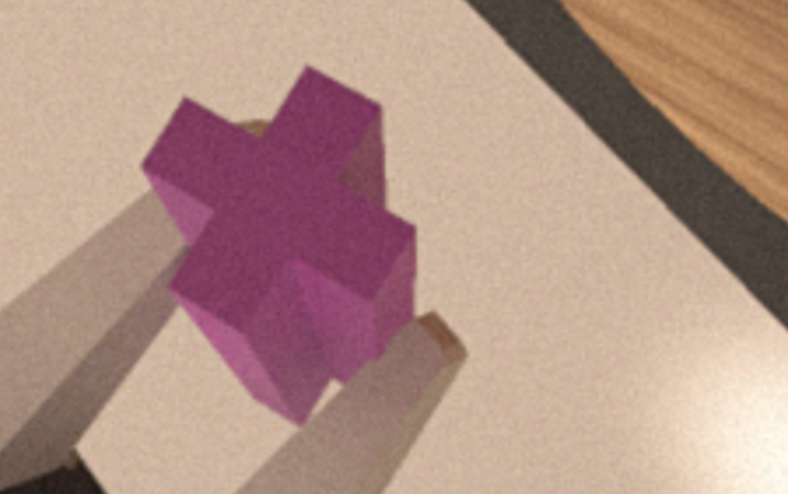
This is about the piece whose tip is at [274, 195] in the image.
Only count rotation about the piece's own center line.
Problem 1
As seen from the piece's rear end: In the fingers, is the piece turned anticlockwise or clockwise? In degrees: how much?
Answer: Clockwise, 19.8°

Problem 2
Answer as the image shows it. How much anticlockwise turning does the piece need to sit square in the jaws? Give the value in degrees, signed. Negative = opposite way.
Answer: -19.8
